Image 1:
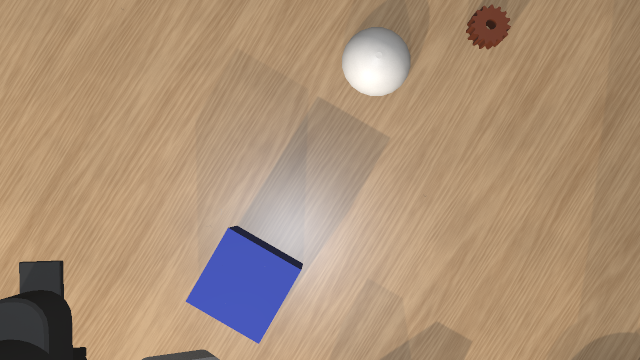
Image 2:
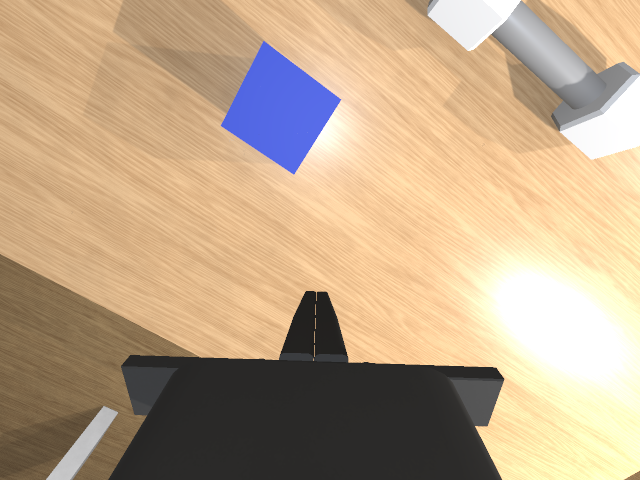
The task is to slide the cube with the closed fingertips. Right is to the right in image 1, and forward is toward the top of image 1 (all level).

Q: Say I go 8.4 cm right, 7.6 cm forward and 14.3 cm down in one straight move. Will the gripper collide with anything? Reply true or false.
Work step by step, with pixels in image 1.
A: Path of the gripper's tip: [76, 356] to [237, 227]
Height above the table: 15.8 cm to 1.4 cm
After 12.6 cm, a finger hits the cube at [204, 268].
Answer: true
